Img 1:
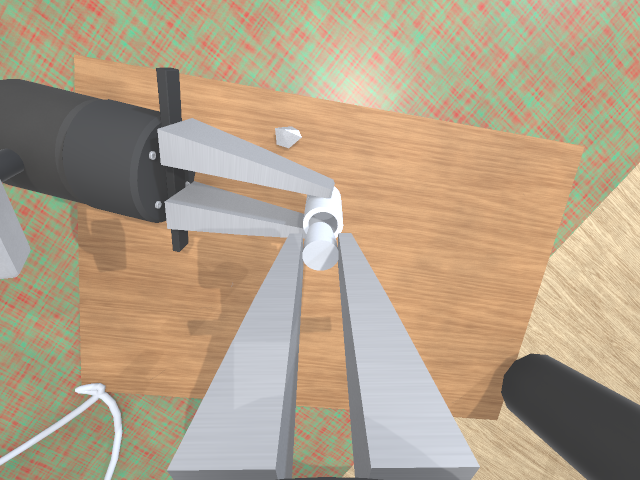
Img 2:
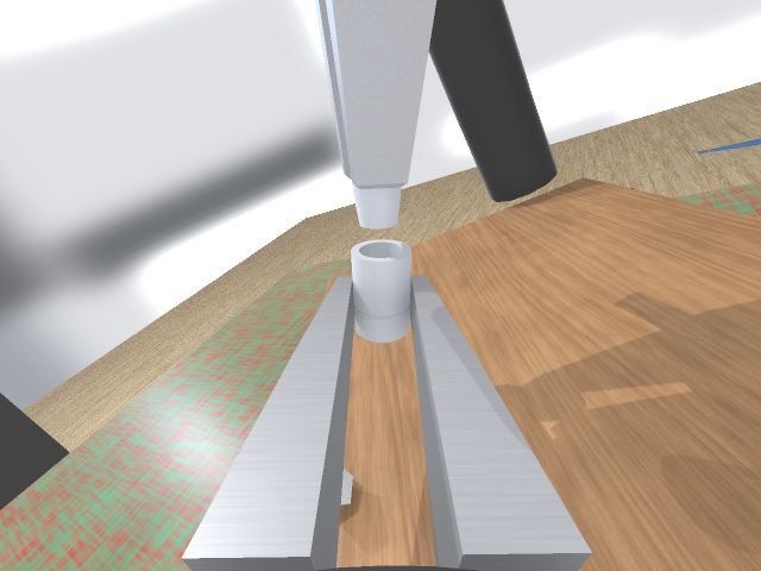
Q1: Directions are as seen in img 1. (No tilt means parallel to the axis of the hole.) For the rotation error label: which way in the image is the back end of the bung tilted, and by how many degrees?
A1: Right, 2°

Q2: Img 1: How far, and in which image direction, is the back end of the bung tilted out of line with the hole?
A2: 2° to the right

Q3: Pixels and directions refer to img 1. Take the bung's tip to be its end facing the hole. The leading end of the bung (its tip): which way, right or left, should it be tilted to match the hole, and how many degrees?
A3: Right, 2°

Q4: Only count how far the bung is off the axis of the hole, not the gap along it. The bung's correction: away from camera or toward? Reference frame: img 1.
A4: Away from the camera.

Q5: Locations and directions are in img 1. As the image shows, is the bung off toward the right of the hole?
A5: No
